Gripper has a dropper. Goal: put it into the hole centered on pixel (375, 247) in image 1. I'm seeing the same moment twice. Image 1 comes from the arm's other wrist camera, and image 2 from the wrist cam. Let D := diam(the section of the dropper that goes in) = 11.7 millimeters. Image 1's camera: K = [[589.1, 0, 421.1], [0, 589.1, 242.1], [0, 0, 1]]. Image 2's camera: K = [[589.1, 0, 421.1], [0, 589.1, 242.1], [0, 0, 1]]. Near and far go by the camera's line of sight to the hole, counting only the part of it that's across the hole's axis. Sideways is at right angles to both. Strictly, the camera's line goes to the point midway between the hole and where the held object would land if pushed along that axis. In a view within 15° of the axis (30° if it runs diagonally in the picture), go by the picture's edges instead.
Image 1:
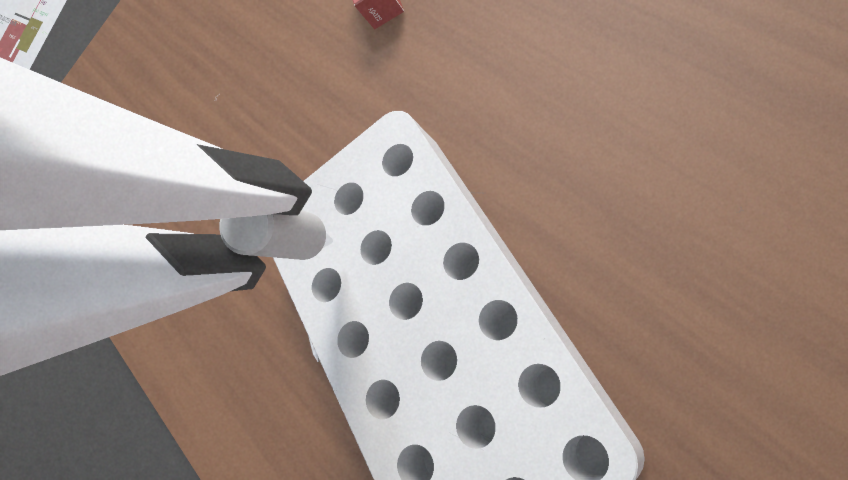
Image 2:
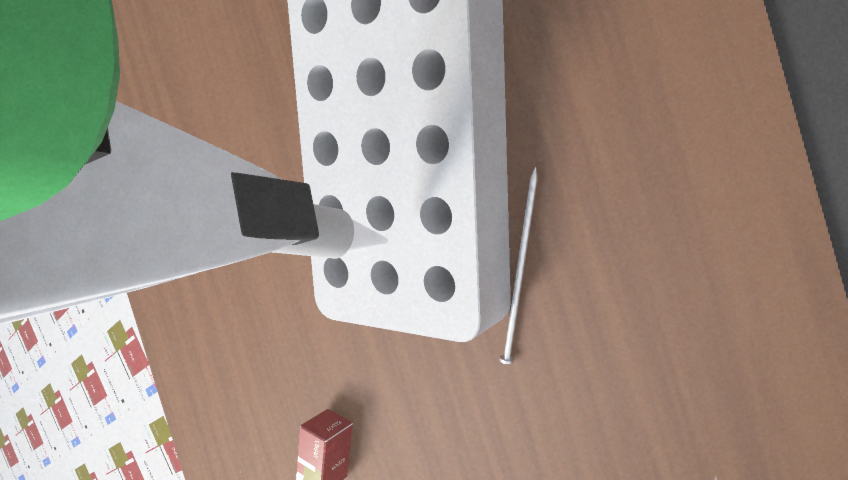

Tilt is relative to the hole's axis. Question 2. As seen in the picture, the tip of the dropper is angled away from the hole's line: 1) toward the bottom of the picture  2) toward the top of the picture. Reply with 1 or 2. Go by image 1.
2
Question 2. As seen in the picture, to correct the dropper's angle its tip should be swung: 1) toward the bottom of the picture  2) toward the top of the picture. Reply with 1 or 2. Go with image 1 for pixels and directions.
1
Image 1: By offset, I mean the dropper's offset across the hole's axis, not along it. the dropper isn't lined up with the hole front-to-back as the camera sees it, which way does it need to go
forward, toward the camera
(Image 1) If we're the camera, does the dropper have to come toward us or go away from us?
toward us
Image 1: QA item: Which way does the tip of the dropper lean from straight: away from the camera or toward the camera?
The tip leans 16° away from the camera.
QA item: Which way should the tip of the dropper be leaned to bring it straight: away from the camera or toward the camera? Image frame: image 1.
The tip should be leaned 16° toward the camera.
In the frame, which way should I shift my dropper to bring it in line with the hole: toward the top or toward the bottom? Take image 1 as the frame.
top
